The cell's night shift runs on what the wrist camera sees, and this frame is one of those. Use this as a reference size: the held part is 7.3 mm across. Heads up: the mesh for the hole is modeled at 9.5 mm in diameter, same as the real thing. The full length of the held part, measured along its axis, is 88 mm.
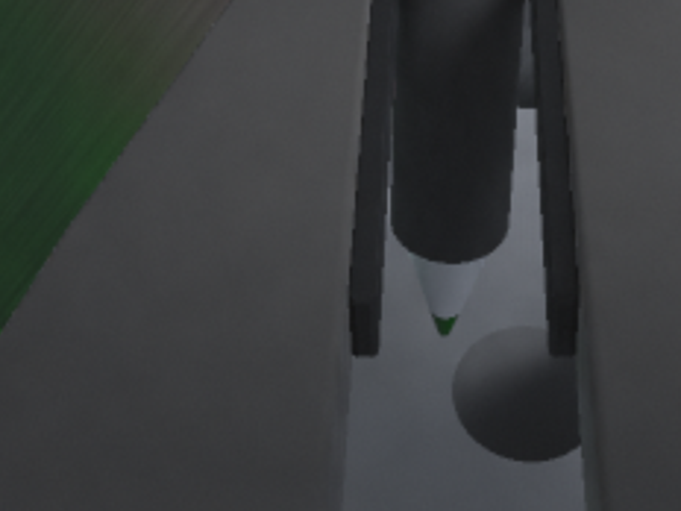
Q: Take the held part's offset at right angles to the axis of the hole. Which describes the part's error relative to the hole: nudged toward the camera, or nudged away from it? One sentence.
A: It's nudged away from the camera.

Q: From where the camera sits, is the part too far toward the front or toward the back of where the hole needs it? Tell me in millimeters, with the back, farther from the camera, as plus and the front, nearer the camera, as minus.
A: +1.5 mm

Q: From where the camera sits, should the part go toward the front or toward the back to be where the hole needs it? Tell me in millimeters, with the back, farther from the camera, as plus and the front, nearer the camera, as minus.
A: -1.5 mm

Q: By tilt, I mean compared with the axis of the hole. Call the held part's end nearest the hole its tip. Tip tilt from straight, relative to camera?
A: 5.0° toward the camera.

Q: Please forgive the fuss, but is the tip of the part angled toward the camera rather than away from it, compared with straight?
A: Yes

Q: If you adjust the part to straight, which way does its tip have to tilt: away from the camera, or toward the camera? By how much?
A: Away from the camera, 5.0 degrees

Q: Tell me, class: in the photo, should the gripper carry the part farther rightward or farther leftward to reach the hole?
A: It should carry it farther rightward.

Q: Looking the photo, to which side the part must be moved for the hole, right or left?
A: Right

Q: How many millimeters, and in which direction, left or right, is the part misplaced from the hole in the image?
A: 5.4 mm, left
